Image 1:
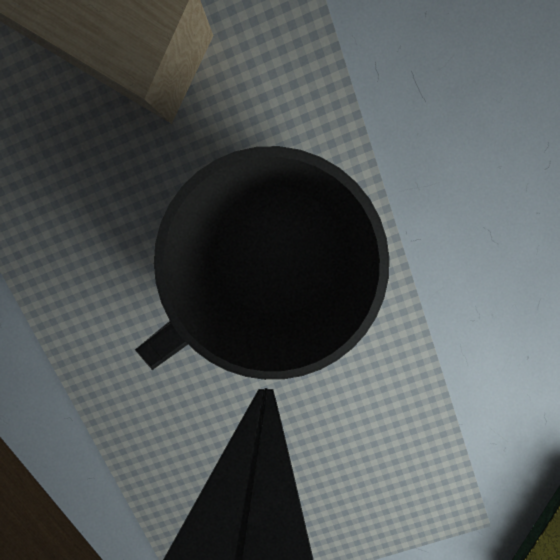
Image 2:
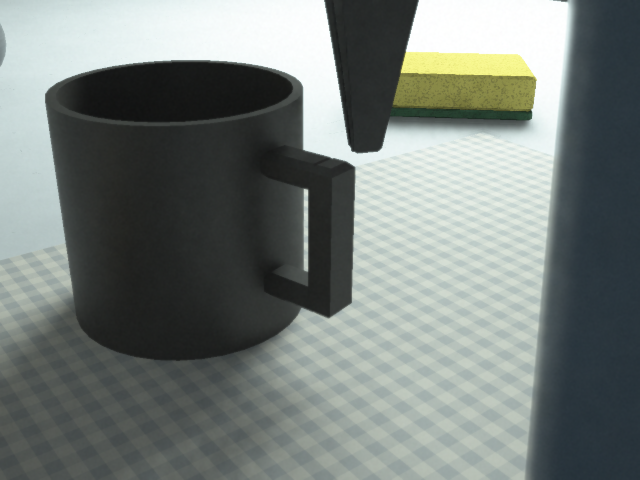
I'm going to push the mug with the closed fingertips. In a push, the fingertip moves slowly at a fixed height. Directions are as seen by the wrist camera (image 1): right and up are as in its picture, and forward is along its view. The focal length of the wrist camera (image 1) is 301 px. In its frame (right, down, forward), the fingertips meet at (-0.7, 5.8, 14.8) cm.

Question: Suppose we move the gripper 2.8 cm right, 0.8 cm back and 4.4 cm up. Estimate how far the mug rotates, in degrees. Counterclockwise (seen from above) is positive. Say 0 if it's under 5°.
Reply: 29

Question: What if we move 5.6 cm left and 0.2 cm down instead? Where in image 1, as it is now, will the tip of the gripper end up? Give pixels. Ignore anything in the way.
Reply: (153, 402)

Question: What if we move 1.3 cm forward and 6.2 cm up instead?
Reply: (267, 271)

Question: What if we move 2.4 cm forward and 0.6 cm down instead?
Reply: (268, 392)

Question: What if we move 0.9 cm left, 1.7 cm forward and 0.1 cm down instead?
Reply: (251, 387)

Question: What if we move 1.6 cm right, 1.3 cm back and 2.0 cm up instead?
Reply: (299, 364)

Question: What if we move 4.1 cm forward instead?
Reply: (269, 372)

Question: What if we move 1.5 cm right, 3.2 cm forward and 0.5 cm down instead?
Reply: (293, 386)
